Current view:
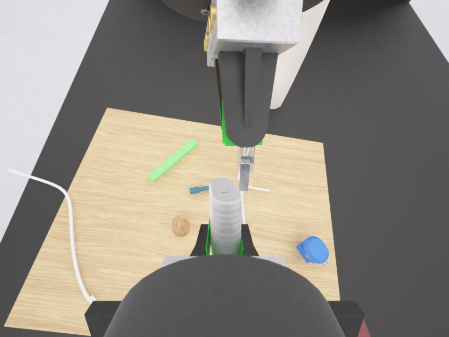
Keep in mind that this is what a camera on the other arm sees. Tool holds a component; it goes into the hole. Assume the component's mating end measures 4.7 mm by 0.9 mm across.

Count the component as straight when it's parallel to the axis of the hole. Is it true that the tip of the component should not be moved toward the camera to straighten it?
No
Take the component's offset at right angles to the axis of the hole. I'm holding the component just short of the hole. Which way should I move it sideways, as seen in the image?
Left.
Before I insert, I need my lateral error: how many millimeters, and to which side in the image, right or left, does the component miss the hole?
9.1 mm, right
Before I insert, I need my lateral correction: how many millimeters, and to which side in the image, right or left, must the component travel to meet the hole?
9.1 mm, left
